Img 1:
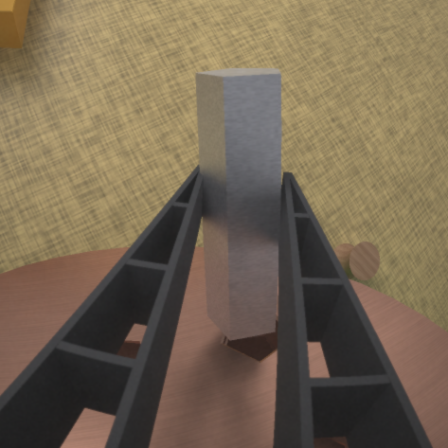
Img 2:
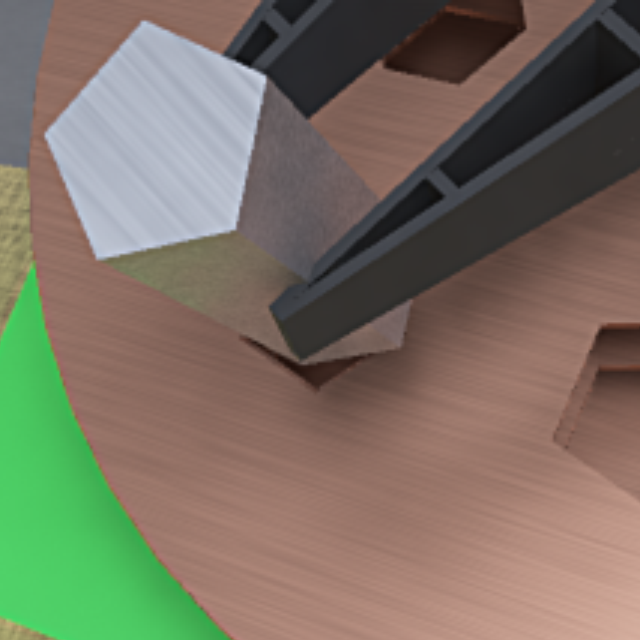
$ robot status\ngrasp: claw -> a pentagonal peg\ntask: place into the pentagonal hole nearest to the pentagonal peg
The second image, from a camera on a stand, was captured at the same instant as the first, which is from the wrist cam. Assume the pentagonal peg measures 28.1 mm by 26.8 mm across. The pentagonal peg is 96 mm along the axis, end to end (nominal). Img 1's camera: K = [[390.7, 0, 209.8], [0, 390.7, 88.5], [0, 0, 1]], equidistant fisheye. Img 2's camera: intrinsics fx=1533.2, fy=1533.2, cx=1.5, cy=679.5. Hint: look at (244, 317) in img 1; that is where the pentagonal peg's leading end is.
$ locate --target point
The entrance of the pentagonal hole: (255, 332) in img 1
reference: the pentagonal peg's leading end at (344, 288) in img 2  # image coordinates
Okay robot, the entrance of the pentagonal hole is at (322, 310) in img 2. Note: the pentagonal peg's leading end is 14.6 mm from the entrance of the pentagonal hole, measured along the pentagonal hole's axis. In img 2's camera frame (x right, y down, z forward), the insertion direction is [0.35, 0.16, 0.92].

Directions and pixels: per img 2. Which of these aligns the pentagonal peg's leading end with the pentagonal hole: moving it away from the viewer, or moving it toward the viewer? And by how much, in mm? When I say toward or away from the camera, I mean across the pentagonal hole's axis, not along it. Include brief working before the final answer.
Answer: Img 2: tip at (344, 288), pentagonal hole at (322, 310)
Img 1: tip at (244, 317), pentagonal hole at (255, 332)
Let g be the gap along the axis, d the offset away from img 2's camera, and s the offset to the right in img 2
s ≈ 4.9 mm
In img 2 it looks 1.8 mm out along the axis: 0.41 g + 0.91 d - 0.02 s = 1.8
In img 1 it looks 5.3 mm out along the axis: 0.58 g - 0.19 d - 0.8 s = 5.3
Solving: g = 14.4 mm, d = -4.4 mm
Answer: Away, 4.4 mm

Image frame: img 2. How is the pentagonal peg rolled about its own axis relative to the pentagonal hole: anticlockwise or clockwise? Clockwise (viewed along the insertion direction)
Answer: Clockwise

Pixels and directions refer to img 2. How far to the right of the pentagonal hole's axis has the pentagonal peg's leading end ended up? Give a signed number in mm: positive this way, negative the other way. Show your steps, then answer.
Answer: Tip at (344, 288), pentagonal hole at (322, 310)
Gap along the axis ≈ 14.6 mm
Pushed straight in, it lands at (355, 319)
Its miss has a component of 27.8 px to the right
Scale that way ≈ 5.63 px/mm
Offset = 27.8 / 5.63 = 4.9 mm
Answer: 4.9

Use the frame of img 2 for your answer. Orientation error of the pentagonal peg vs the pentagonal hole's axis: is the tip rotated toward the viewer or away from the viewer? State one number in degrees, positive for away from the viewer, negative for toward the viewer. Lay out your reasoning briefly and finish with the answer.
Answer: Tip at (344, 288)
50 mm back along its center line: (264, 227)
If it were straight, that would be at (295, 153)
The difference has a component of 50.3 px toward the viewer
At about 6.19 px/mm, that's 50.3 / 6.19 = 8.1 mm
Its rear end leans asin(8.1 / 50) = 9° that way, so its tip points away from the viewer
Answer: 9

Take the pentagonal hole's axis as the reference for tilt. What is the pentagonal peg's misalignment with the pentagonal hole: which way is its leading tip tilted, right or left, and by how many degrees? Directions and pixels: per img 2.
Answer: Right, 9 degrees
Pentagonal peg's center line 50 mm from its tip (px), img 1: (244, 207)
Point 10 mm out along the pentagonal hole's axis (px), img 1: (258, 318)
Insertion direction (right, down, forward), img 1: [-0.04, 0.94, 0.34]
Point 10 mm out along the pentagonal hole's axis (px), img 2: (313, 289)
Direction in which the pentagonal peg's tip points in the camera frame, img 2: [0.43, -0.05, 0.90]
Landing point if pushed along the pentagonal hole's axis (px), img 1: (241, 336)
